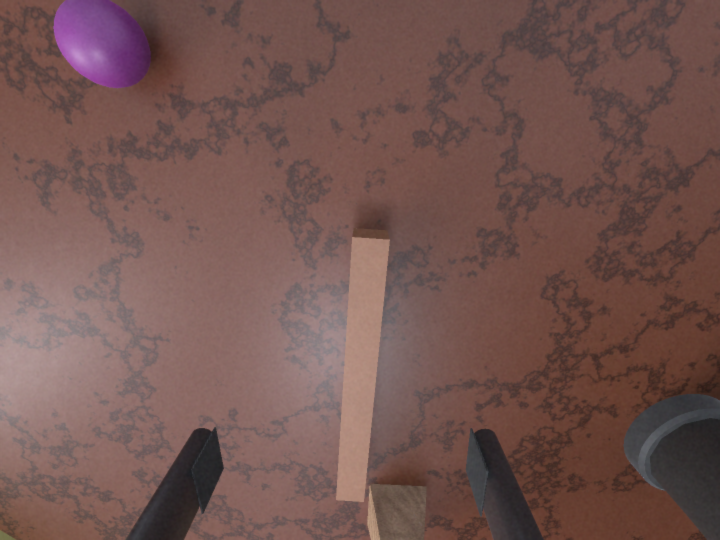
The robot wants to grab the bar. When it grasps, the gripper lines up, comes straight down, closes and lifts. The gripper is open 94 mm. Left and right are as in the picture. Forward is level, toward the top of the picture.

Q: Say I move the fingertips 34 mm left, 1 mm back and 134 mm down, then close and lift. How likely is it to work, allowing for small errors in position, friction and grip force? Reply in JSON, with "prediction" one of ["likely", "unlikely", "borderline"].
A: {"prediction": "unlikely"}

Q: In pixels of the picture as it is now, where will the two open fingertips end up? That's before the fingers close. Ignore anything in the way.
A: (248, 303) and (372, 302)

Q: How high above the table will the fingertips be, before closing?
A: 4 mm

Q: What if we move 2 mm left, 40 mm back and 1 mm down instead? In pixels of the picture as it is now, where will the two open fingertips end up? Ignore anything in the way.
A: (229, 518) and (452, 520)

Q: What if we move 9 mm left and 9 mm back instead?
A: (200, 464) and (442, 466)

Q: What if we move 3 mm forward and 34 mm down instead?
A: (248, 384) and (447, 384)

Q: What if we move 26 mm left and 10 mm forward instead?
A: (147, 427) and (399, 427)

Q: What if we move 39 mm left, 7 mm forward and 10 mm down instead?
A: (132, 412) and (364, 412)

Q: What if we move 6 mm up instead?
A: (213, 461) and (472, 463)

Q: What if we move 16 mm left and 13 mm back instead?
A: (183, 472) and (421, 474)

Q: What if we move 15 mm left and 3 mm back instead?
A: (182, 454) and (426, 455)
